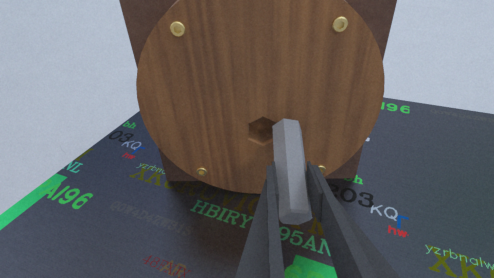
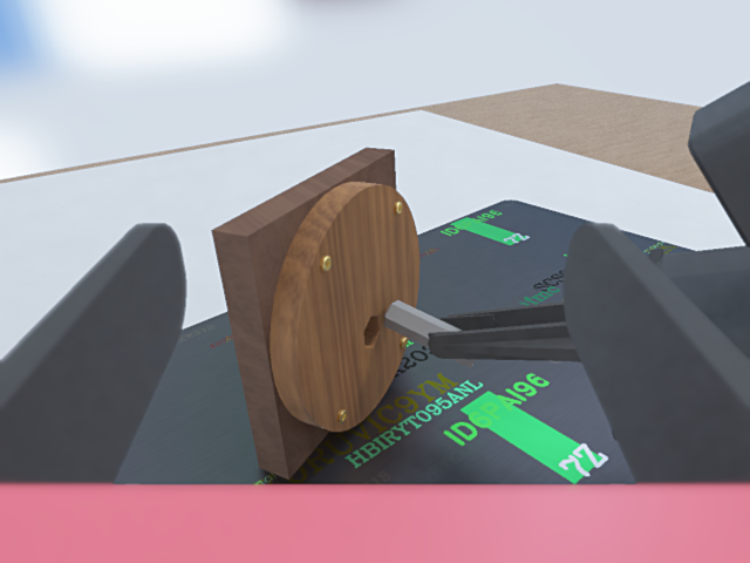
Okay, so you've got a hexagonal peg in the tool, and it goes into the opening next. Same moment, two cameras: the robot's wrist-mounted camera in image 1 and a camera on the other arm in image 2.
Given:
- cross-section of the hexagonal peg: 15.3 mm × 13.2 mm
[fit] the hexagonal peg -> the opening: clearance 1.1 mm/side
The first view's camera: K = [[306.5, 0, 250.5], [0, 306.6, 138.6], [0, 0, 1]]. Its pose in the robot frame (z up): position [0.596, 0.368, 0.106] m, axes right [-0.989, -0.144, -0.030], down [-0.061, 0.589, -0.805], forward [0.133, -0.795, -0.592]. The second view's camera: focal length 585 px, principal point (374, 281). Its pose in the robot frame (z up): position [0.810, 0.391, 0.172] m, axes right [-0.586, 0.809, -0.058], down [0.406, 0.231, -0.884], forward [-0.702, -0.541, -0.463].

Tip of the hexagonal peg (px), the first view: (286, 126)
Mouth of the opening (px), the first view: (263, 131)
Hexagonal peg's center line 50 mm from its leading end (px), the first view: (294, 218)
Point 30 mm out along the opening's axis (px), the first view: (264, 169)
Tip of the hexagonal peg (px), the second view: (389, 312)
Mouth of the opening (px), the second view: (372, 331)
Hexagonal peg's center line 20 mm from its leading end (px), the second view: (423, 328)
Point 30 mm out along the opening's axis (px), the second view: (426, 344)
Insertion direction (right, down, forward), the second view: [-0.88, -0.17, 0.44]
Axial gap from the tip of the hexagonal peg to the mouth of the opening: 4.0 mm
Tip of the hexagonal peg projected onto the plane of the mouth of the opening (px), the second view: (382, 310)
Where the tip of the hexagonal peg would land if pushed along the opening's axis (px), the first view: (286, 122)
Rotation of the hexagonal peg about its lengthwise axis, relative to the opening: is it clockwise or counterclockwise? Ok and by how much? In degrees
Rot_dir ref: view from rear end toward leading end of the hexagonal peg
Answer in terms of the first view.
Counterclockwise, 16.3°
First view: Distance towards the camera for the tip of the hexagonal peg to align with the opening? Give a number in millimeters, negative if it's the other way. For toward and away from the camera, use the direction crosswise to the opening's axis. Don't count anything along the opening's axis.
-4.4
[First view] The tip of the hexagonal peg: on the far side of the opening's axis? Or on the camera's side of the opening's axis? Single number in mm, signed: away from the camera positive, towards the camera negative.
-4.4
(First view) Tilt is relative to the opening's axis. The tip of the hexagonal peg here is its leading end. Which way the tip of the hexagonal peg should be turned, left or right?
It should be turned to the left.
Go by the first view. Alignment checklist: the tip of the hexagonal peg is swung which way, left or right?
right
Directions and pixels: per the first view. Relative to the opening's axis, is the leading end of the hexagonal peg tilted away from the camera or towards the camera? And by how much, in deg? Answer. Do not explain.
Towards, 15.1°
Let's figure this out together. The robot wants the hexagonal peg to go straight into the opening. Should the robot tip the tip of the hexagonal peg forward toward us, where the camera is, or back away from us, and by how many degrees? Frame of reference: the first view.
Back away from us, 15.1 degrees.
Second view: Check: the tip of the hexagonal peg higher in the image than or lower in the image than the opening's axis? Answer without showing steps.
Higher
